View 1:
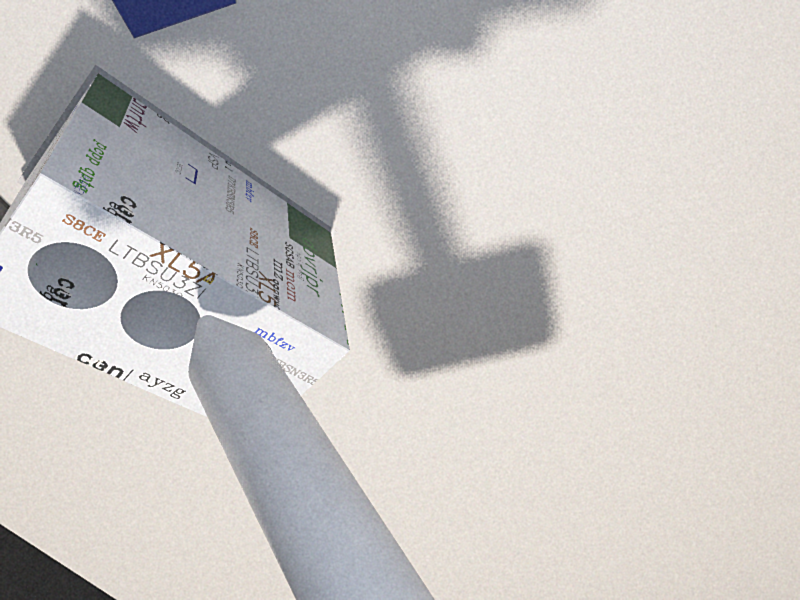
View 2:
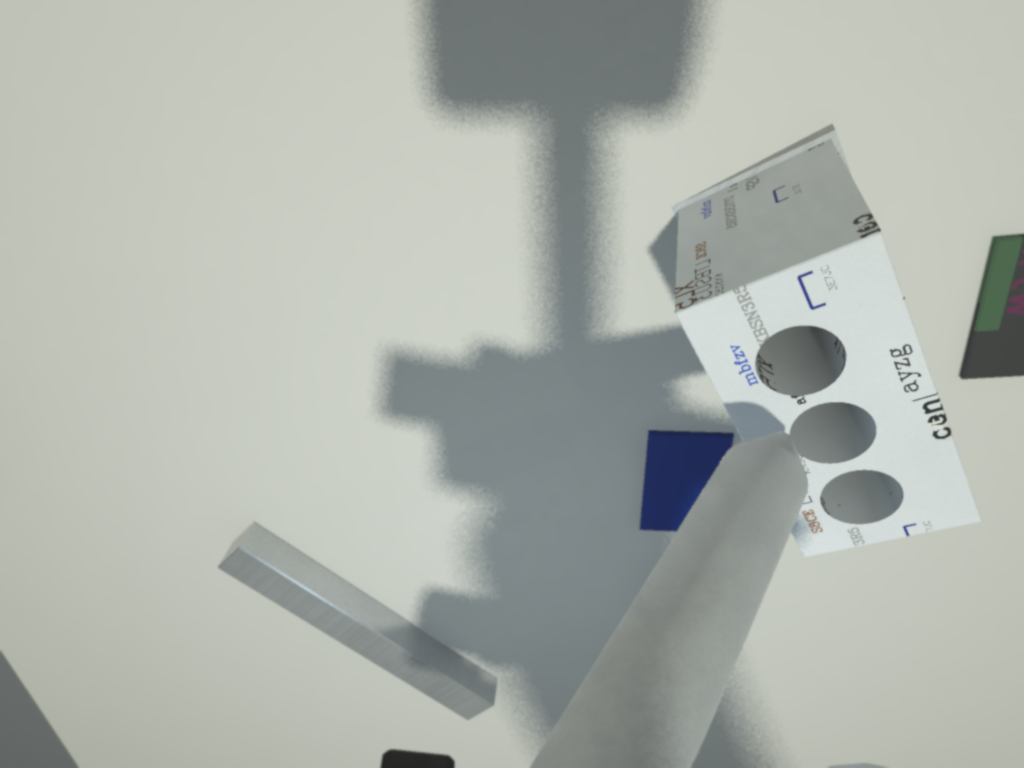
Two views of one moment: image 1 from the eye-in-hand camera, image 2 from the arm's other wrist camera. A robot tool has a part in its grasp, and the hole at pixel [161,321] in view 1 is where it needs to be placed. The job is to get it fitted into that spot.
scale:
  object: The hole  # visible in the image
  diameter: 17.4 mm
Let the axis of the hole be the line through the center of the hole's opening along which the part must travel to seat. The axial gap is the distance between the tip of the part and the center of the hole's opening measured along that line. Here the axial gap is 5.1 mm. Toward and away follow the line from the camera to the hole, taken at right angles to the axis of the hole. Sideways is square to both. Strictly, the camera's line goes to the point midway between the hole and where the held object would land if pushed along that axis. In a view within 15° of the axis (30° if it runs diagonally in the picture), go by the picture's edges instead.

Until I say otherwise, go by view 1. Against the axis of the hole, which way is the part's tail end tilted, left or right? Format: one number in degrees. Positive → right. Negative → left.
20

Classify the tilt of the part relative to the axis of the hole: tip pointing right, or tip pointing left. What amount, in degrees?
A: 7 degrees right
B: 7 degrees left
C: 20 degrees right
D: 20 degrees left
D

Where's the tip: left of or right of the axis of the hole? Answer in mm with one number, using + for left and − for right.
-9.6

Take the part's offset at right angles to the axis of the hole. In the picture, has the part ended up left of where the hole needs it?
No

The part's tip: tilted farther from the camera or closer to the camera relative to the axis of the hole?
farther

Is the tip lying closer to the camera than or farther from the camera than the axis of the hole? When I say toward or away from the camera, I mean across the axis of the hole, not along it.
closer

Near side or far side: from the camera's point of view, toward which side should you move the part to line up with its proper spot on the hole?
Far side
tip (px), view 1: x=206, y=322
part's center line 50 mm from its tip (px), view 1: x=298, y=485
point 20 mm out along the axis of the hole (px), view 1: x=149, y=383
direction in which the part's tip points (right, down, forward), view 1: [-0.51, -0.53, 0.68]
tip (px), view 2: x=782, y=440
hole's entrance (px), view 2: x=832, y=433
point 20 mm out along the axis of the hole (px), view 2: x=849, y=499
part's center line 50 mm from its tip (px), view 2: x=703, y=592
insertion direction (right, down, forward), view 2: [0.21, -0.58, 0.79]
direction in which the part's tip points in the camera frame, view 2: [0.54, -0.43, 0.72]
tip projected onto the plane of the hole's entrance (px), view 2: x=780, y=425
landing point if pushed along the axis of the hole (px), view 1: x=207, y=308

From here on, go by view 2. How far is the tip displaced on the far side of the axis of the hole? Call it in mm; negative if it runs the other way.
-4.6

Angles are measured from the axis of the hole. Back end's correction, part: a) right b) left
a

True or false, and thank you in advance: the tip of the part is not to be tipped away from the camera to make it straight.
True

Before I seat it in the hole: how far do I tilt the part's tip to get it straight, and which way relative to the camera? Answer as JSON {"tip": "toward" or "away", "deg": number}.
{"tip": "toward", "deg": 13}
